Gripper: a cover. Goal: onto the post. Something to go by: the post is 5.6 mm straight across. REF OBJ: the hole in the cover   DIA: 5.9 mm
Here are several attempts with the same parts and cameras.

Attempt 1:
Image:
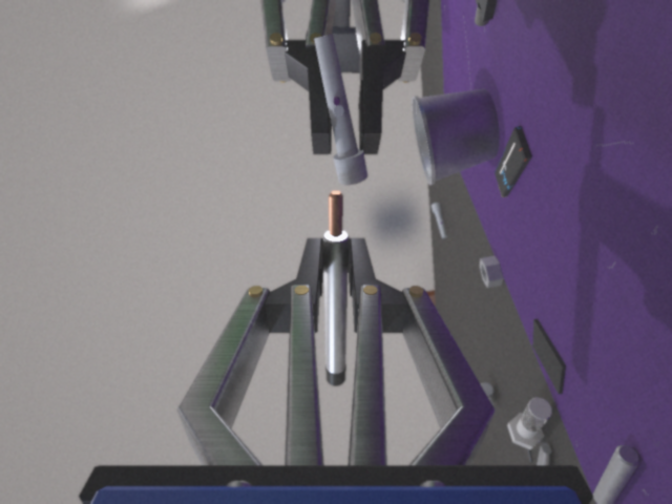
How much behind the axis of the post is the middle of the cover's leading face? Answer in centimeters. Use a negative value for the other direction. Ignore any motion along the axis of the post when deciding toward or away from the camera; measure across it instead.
+0.75
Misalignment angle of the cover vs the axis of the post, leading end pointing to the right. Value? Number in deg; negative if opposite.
+13
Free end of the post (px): (336, 192)
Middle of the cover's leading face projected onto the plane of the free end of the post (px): (353, 185)

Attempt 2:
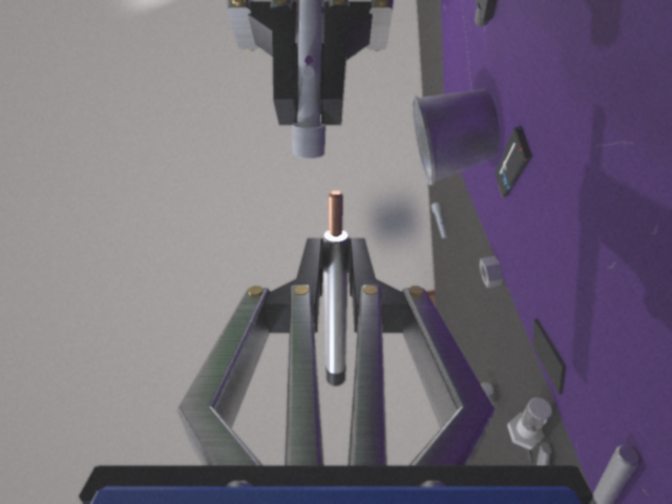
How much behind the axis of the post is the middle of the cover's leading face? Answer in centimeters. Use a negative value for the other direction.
+0.27
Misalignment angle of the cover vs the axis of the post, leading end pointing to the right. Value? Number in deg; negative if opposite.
-3
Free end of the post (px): (336, 192)
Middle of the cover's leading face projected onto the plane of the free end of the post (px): (310, 190)

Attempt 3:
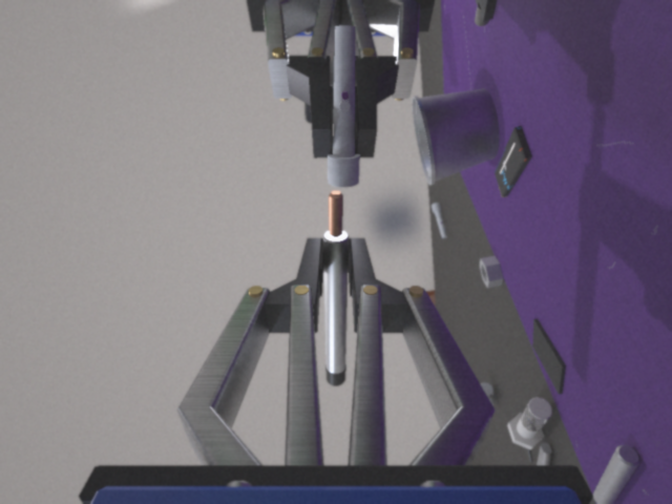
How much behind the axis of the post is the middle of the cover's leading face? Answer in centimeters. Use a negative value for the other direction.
+0.01
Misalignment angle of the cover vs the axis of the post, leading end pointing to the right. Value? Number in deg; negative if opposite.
0
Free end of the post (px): (336, 192)
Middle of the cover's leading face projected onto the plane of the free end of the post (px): (343, 192)

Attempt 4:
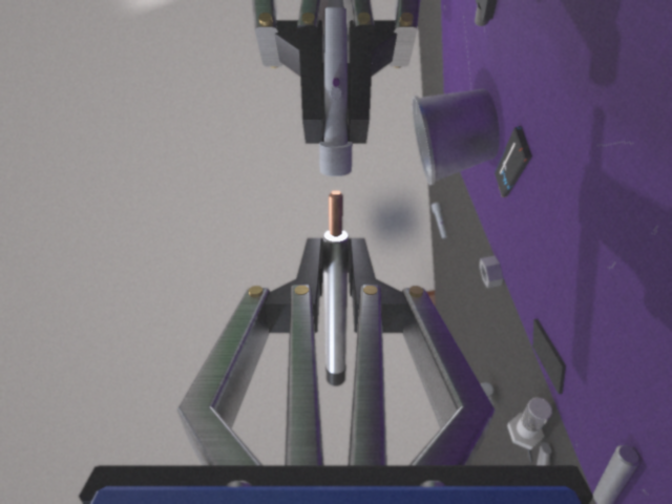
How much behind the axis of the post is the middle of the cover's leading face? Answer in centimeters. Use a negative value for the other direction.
0.00
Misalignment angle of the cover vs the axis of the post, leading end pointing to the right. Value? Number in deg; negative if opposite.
0
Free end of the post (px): (336, 192)
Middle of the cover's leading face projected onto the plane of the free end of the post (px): (336, 192)
